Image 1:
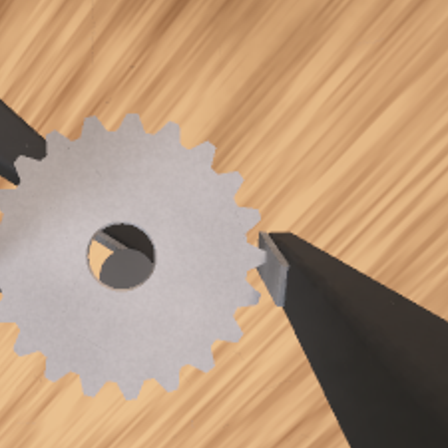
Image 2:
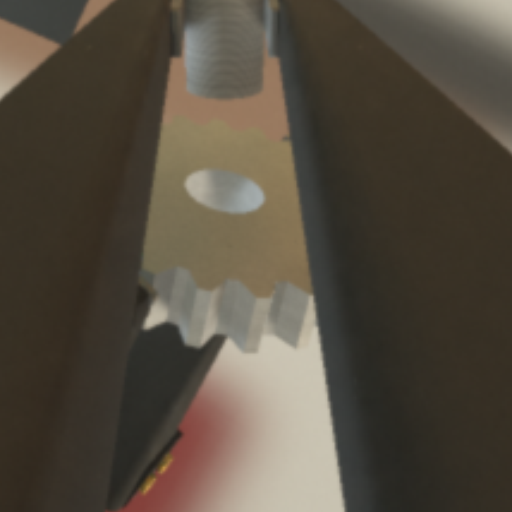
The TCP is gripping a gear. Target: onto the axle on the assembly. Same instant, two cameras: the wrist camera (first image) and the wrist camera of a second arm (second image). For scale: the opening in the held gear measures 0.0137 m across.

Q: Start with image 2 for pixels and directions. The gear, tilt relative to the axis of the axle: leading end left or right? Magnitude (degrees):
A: 11° right
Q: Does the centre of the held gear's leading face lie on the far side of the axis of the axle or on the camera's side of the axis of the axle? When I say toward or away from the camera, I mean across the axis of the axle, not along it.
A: camera's side
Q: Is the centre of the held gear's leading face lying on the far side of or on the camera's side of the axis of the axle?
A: camera's side
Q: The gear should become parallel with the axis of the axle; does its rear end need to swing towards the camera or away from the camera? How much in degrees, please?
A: 5° towards
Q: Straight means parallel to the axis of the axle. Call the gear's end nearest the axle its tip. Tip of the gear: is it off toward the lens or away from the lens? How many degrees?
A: Toward the lens, 5°
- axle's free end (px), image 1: [127, 276]
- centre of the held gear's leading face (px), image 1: [121, 256]
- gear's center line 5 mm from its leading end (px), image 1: [121, 256]
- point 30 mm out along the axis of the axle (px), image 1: [131, 248]
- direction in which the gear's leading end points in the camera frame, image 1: [0.04, 0.00, 1.00]
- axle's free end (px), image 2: [224, 87]
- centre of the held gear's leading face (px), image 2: [224, 190]
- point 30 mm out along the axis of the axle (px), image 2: [224, 250]
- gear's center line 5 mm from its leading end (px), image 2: [219, 215]
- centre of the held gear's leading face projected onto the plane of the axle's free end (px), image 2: [224, 90]
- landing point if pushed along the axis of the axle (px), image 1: [120, 271]
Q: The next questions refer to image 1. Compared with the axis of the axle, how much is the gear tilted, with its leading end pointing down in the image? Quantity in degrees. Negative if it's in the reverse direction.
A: -12
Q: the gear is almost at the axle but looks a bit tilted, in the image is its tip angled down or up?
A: its tip is angled up.
